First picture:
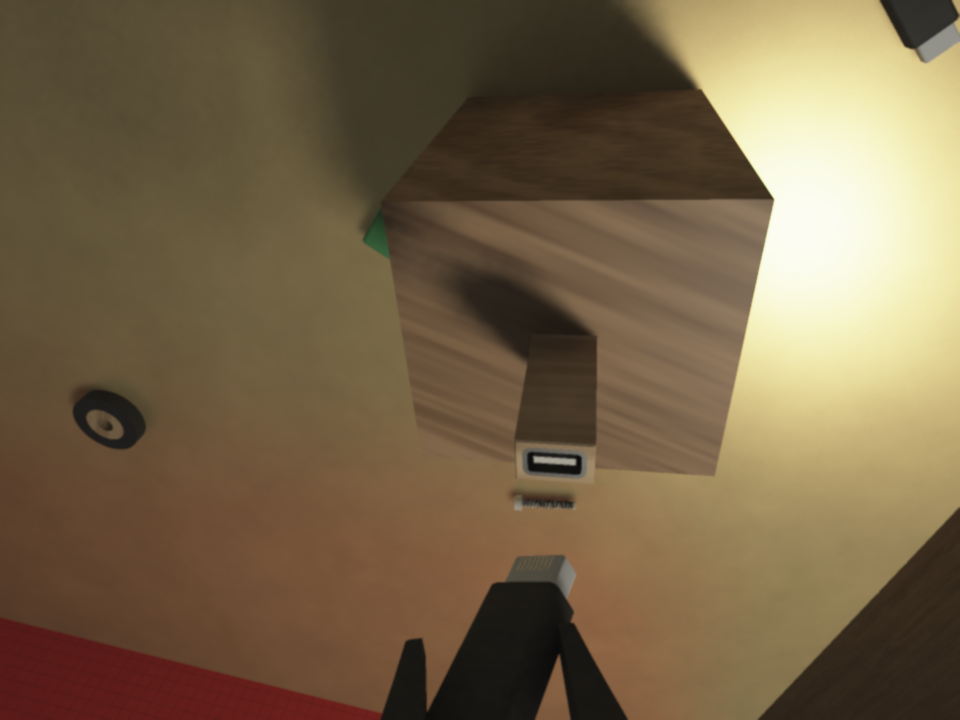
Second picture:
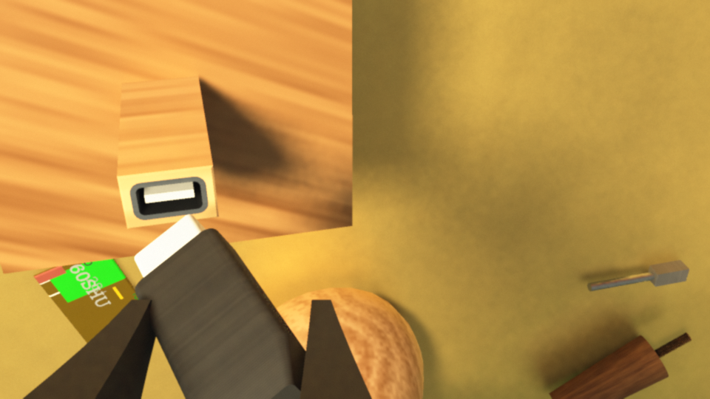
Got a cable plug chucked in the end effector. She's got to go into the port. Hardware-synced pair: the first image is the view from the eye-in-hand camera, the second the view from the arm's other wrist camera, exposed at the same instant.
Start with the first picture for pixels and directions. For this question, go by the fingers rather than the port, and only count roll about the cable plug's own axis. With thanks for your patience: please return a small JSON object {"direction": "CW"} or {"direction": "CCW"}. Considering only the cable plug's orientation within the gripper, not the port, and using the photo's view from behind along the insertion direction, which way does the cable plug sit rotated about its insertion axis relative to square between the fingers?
{"direction": "CCW"}
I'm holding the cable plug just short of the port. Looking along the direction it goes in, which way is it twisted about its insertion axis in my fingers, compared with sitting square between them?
Counterclockwise
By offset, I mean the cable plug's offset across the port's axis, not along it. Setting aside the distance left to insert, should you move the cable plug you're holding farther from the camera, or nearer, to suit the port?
Nearer
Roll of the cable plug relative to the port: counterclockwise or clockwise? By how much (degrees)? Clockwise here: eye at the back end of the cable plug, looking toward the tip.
28° counterclockwise
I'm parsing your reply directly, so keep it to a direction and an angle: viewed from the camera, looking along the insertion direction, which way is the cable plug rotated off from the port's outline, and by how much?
counterclockwise 28°
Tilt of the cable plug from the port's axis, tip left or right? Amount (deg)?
15° right
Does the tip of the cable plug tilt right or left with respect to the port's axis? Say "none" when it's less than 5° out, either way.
right
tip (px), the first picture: [545, 565]
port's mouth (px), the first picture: [554, 463]
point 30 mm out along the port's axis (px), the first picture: [544, 579]
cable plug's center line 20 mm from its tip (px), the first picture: [506, 656]
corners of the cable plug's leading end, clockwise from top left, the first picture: [515, 555], [564, 553], [577, 575], [528, 575]
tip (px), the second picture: [171, 244]
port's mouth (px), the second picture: [169, 198]
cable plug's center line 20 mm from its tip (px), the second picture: [213, 317]
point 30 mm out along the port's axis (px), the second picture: [175, 297]
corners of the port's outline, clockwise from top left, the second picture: [134, 188], [199, 180], [203, 207], [140, 215]
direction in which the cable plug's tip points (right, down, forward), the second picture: [-0.49, -0.48, 0.73]
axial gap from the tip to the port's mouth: 22.9 mm
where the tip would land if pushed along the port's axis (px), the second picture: [167, 174]
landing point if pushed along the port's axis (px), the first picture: [553, 480]
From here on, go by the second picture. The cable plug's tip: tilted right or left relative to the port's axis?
left
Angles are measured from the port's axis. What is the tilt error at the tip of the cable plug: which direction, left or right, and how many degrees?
Left, 15°
